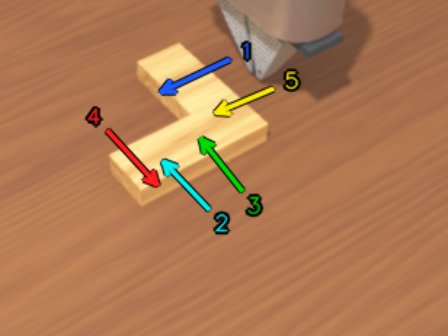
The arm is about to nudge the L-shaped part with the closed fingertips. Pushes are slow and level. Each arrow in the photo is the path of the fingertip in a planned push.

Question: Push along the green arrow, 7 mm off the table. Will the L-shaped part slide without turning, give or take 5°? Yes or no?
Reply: Yes
